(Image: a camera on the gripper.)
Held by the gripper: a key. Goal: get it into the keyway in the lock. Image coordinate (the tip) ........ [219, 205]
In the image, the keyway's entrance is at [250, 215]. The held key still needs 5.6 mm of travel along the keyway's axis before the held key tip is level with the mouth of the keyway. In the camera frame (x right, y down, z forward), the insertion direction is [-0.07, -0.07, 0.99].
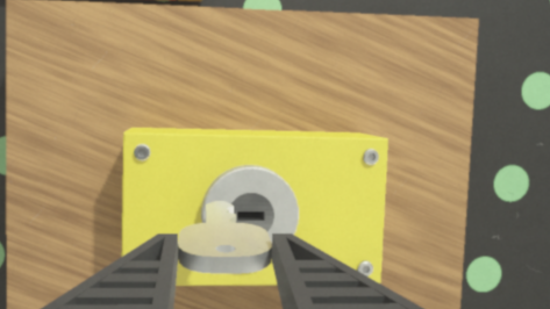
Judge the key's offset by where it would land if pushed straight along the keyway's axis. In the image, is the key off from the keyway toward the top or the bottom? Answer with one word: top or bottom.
top
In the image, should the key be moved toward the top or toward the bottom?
Bottom
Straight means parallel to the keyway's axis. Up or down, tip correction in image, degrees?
Down 5°
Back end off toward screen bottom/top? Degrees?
Toward screen bottom, 5°
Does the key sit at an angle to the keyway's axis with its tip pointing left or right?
Right
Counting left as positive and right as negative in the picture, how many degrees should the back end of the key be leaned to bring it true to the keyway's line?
-3°
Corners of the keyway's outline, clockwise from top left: [237, 211], [264, 211], [264, 220], [237, 220]
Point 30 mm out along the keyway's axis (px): [269, 248]
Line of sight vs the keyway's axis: 16°
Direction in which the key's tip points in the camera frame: [-0.03, -0.15, 0.99]
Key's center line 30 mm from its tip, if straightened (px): [231, 236]
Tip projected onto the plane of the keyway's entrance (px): [218, 201]
